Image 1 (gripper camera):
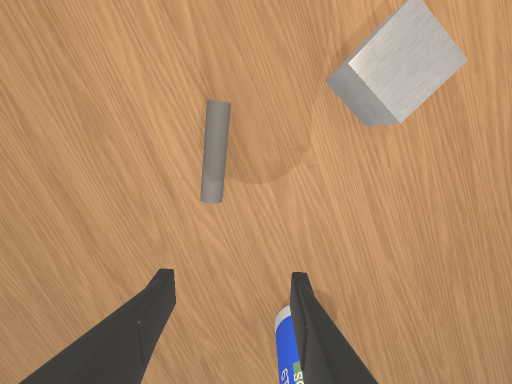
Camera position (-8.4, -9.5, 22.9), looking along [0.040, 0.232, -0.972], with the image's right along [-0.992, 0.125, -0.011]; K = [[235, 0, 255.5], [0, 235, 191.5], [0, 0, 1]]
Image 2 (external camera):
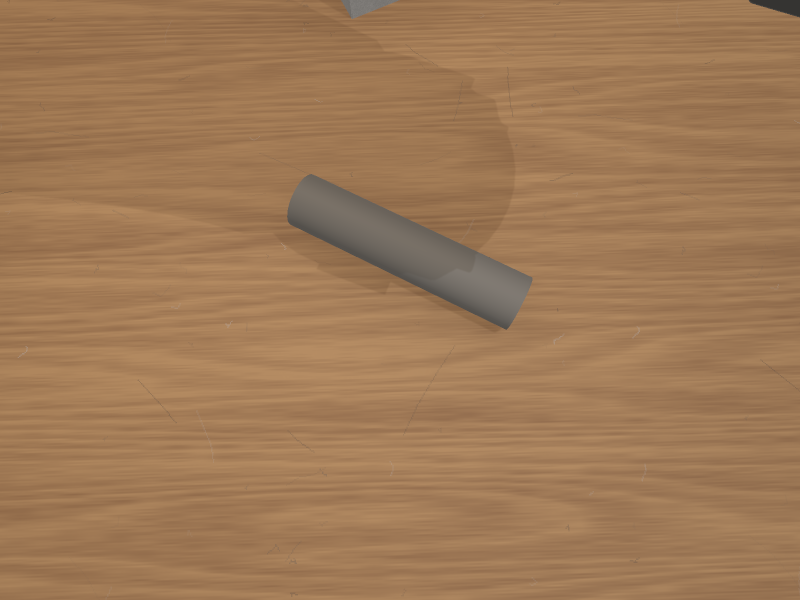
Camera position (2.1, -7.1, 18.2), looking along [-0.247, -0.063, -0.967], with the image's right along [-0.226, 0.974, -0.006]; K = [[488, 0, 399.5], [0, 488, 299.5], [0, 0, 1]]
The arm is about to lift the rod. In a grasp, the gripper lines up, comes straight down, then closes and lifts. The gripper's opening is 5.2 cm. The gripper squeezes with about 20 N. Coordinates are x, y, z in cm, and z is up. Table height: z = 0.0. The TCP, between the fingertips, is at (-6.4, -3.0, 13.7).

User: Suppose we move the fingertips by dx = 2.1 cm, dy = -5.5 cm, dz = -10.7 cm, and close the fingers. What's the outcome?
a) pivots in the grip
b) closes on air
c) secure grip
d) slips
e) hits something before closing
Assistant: b

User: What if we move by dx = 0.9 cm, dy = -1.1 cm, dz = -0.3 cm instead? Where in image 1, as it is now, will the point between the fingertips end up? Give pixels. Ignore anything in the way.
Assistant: (210, 265)

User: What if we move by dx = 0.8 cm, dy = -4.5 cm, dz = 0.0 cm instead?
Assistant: (196, 194)

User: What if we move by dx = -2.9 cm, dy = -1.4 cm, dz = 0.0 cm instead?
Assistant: (294, 252)

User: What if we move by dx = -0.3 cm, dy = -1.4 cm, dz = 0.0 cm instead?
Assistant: (235, 260)
